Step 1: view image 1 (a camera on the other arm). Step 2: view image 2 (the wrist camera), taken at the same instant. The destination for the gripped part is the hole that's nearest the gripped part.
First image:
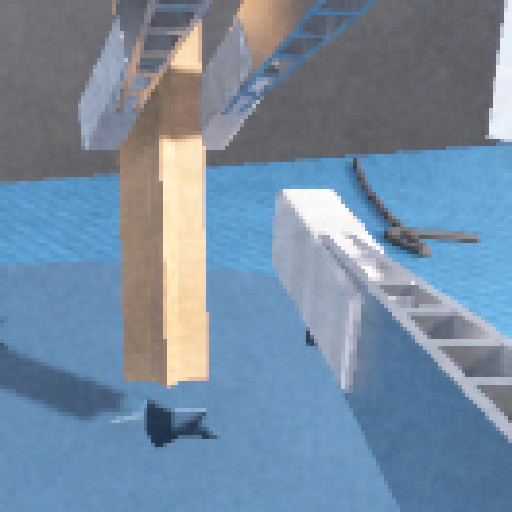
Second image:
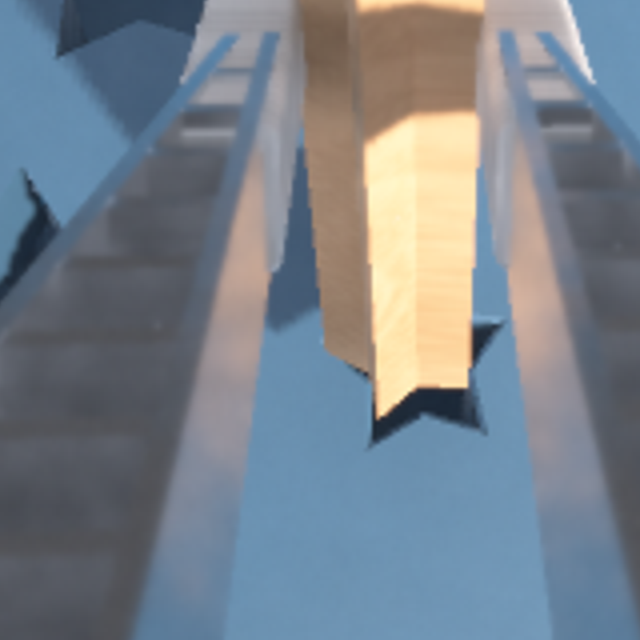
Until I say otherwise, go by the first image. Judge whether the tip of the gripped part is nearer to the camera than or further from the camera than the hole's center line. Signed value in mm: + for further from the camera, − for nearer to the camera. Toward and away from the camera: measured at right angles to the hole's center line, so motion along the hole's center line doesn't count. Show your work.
The first image: leading end at [166, 376], hole at [167, 421]
The second image: leading end at [403, 348], hole at [417, 359]
Let g be the gap along the axis, d the offset away from the first image's camera, and s the offset to the right in the first image
s ≈ -1.1 mm
In the first image it looks 10.7 mm out along the axis: 0.9 g + 0.44 d = 10.7
In the second image it looks 1.3 mm out along the axis: 0.29 g + 0.92 d - 0.28 s = 1.3
Solving: g = 13.4 mm, d = -3.2 mm
=> -3.2

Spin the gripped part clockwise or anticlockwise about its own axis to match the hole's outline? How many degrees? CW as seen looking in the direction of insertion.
Clockwise, 13°

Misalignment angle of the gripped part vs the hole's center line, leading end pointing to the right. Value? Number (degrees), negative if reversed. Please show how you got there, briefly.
Leading end at [166, 376]
50 mm back along its center line: [161, 171]
If it were straight, that would be at [180, 176]
The difference has a component of 19.8 px to the left
At about 4.26 px/mm, that's 19.8 / 4.26 = 4.6 mm
Its rear end leans asin(4.6 / 50) = 5° that way, so its leading end points to the right
=> 5

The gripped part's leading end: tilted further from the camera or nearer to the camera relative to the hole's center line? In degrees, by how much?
Nearer, 11°
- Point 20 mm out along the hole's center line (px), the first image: [173, 346]
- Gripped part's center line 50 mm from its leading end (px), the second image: [398, 116]
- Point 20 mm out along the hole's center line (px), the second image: [420, 314]
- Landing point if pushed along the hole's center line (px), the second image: [402, 377]
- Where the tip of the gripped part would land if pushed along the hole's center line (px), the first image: [162, 427]

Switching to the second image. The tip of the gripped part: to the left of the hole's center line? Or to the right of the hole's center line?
Left

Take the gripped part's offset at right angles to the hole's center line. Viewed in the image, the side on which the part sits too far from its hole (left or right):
Left

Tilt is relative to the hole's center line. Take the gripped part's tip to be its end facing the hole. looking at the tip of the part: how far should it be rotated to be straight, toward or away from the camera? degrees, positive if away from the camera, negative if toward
+12°

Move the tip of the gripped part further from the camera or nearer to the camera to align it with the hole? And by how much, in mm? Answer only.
Further, 2.6 mm

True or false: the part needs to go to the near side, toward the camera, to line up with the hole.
False
